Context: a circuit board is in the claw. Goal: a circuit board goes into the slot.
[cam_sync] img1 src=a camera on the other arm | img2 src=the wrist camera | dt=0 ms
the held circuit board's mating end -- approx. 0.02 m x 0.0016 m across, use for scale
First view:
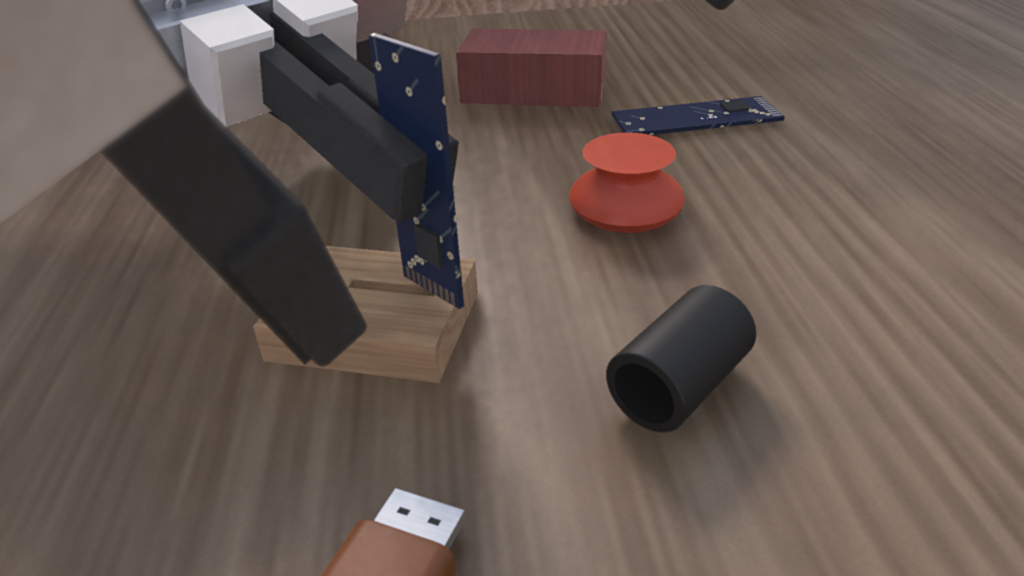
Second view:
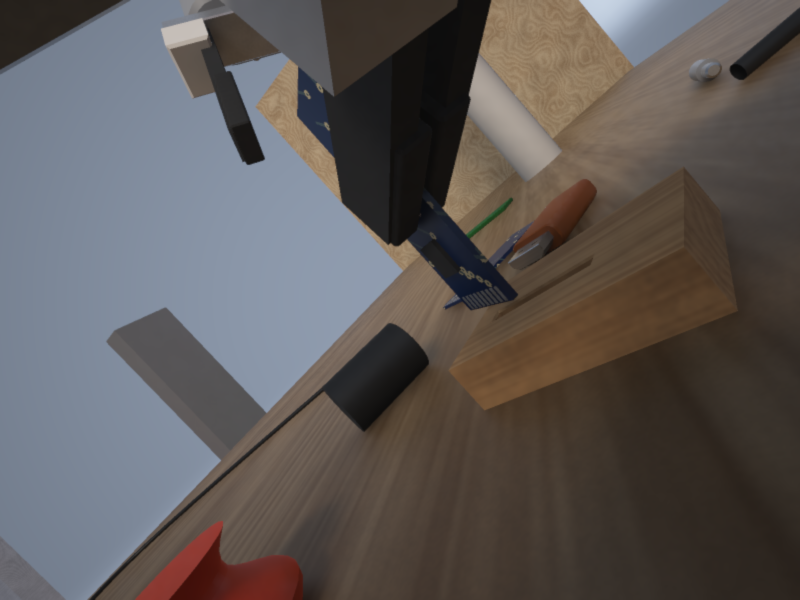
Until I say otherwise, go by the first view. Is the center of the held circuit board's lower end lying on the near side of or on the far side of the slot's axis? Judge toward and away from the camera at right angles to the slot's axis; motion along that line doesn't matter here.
near side
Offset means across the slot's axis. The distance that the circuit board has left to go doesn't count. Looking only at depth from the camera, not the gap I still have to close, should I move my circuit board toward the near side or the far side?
Toward the far side.
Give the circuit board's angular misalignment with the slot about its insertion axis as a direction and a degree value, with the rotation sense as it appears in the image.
clockwise 32 deg
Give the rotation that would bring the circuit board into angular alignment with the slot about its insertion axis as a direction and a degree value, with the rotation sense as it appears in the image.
anticlockwise 32 deg
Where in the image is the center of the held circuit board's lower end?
[433, 291]
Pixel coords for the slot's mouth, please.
[392, 286]
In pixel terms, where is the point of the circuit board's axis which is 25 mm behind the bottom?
[422, 198]
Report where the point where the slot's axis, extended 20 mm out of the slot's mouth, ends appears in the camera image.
[381, 215]
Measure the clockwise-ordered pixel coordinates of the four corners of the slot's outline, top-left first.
[352, 277], [438, 286], [433, 295], [346, 286]
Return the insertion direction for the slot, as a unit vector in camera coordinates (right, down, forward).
[0.04, 0.81, 0.58]
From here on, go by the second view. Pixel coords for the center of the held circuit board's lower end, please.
[492, 303]
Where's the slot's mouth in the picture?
[538, 290]
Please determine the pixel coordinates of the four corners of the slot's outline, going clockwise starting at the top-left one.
[498, 311], [592, 255], [588, 265], [492, 321]
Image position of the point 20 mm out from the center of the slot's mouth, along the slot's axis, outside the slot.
[467, 210]
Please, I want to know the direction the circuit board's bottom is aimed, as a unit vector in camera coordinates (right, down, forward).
[0.67, 0.74, 0.06]
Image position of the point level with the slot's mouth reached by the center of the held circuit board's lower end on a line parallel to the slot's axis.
[498, 310]
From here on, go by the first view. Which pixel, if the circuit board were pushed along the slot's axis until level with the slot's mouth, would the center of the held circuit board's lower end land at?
[434, 297]
